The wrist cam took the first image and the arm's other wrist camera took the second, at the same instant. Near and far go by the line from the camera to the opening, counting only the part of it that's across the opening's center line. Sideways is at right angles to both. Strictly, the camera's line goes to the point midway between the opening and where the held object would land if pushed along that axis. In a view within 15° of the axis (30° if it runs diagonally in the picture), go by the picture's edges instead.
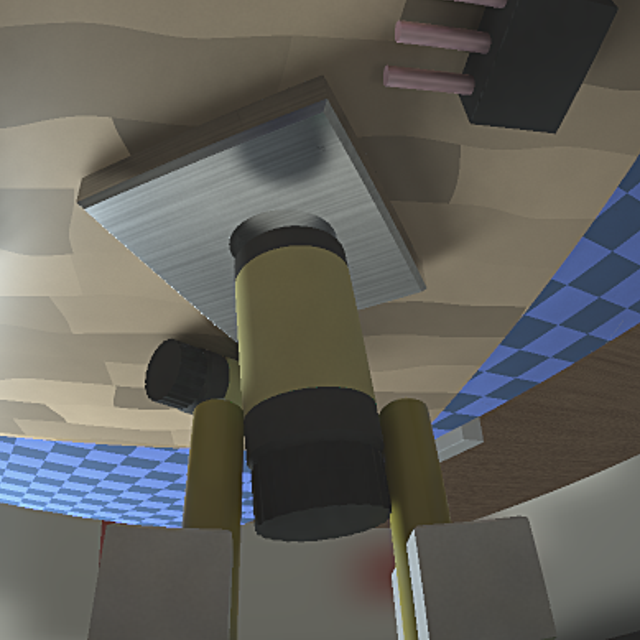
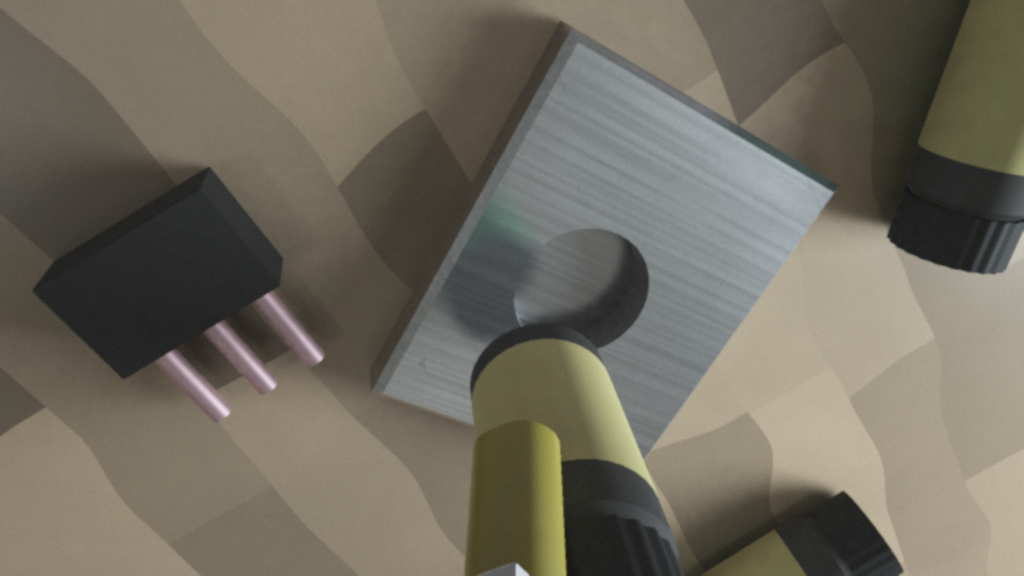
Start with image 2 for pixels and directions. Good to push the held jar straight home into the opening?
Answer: Not yet. Swing the held jar's tail end 5° right and 2° to the far side, pivoting on its leading end. Shift the held jar 17 mm right and 2 mm to the near side. Then slide it straight in.
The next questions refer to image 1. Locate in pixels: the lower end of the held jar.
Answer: (289, 258)
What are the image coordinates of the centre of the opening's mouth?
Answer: (283, 244)
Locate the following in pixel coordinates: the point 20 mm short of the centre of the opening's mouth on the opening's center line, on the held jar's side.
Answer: (286, 305)
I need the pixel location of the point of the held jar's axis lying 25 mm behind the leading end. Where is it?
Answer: (301, 345)
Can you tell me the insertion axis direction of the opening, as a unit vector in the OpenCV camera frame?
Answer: [-0.02, -0.79, 0.61]
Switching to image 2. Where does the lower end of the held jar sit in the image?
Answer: (536, 377)
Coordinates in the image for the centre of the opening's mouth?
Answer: (582, 293)
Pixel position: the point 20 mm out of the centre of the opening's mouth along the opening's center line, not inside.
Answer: (611, 339)
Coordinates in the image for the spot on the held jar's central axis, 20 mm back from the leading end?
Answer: (551, 438)
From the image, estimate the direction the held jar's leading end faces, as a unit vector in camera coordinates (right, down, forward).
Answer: [-0.11, -0.44, 0.89]
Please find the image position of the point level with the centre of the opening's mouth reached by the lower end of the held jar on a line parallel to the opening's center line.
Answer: (518, 335)
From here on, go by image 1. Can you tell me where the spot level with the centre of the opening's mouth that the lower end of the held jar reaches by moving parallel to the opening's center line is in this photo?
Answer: (286, 205)
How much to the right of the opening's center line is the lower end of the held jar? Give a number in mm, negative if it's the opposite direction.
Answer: 1
